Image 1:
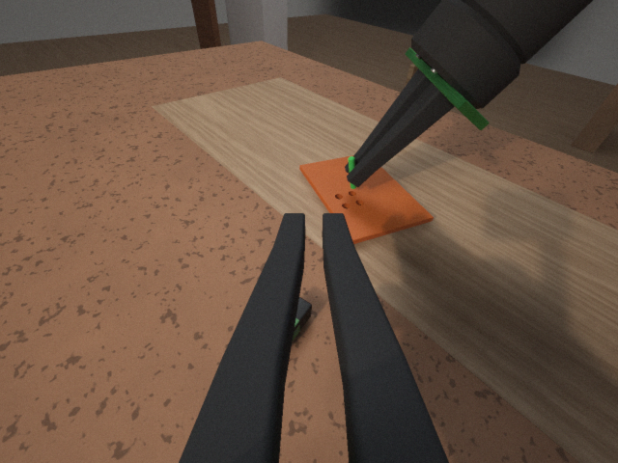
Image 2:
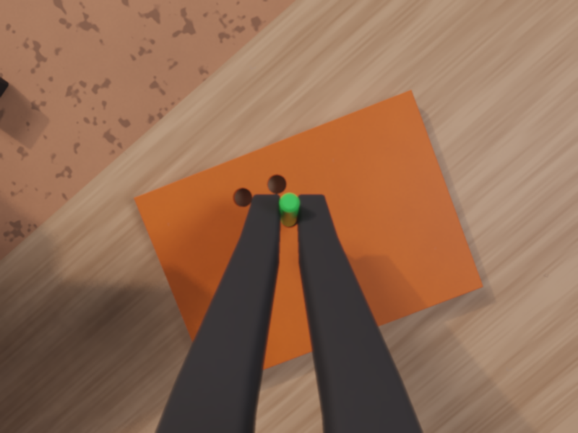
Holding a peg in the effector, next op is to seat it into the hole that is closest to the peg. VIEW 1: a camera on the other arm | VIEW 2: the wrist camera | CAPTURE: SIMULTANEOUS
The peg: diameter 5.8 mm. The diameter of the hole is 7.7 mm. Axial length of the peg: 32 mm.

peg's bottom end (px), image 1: [353, 187]
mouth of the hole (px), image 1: [352, 193]
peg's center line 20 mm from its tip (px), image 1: [352, 169]
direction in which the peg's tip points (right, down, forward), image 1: [0.15, 0.70, 0.70]
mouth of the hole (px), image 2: [290, 218]
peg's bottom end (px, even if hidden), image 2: [288, 219]
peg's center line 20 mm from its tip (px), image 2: [289, 209]
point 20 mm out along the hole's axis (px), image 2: [290, 221]
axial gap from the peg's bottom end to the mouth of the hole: 7 mm
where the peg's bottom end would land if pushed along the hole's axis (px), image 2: [288, 218]
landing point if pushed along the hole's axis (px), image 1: [352, 193]

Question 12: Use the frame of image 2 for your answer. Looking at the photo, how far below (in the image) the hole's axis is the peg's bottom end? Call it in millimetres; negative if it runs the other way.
0

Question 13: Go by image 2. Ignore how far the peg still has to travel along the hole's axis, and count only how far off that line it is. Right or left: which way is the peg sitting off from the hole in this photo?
left

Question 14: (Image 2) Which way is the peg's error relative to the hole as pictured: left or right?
Left

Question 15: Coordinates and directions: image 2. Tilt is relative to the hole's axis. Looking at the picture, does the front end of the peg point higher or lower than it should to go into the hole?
lower

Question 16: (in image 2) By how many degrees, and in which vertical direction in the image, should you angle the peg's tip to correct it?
12° up

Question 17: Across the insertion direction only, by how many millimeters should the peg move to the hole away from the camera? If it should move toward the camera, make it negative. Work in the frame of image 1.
+1 mm

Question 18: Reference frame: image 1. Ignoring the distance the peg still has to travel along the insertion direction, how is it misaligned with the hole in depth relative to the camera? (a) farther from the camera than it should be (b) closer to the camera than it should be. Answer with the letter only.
b

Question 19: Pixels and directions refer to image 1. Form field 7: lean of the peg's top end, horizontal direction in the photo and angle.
Left, 12°

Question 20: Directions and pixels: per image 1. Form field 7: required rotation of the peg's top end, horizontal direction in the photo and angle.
Right, 12°
